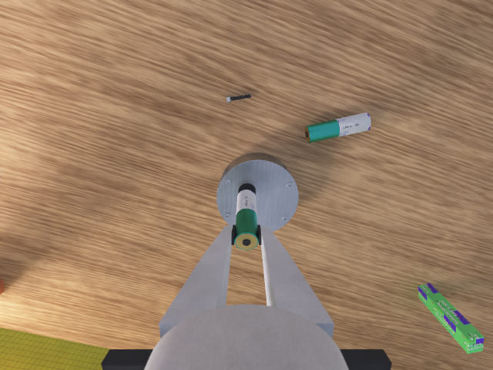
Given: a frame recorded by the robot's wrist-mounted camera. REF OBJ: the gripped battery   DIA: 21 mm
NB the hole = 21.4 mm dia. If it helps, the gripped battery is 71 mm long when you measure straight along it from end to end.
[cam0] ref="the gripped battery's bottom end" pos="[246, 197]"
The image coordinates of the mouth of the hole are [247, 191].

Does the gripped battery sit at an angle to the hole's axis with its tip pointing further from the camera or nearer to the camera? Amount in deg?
8° nearer
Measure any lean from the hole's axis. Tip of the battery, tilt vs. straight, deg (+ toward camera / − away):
8°
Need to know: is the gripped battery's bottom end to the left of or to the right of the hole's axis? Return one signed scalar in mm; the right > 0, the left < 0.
-0.8
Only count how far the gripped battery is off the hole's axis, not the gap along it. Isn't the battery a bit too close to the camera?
No
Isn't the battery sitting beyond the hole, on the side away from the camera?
Yes
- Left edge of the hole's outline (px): [238, 191]
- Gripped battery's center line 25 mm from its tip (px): [246, 210]
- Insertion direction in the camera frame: [0.00, -0.37, 0.93]
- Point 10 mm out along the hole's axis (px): [247, 195]
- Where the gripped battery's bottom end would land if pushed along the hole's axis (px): [246, 193]
